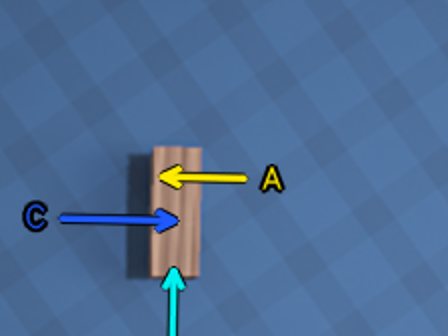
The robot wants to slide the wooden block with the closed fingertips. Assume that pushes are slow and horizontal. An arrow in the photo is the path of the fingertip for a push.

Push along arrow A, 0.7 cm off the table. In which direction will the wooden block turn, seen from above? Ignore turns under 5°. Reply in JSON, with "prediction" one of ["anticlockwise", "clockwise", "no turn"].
{"prediction": "anticlockwise"}
